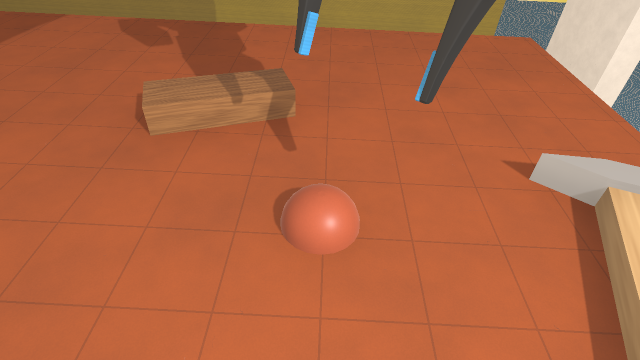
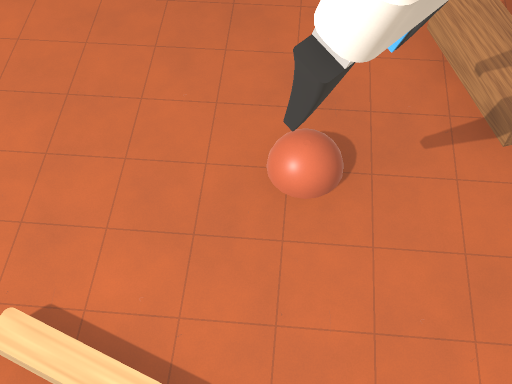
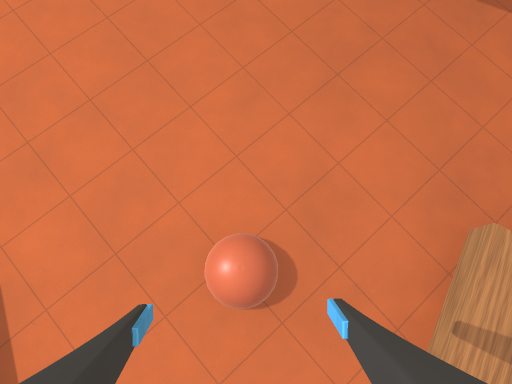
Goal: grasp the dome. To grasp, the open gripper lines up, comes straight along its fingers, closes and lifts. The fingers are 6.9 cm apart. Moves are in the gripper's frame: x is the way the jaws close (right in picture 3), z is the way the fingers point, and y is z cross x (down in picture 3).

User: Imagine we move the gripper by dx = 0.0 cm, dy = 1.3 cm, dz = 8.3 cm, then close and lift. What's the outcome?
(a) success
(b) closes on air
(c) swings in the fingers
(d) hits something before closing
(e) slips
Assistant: a

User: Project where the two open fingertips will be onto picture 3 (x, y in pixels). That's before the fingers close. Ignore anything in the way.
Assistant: [186, 277] and [295, 274]
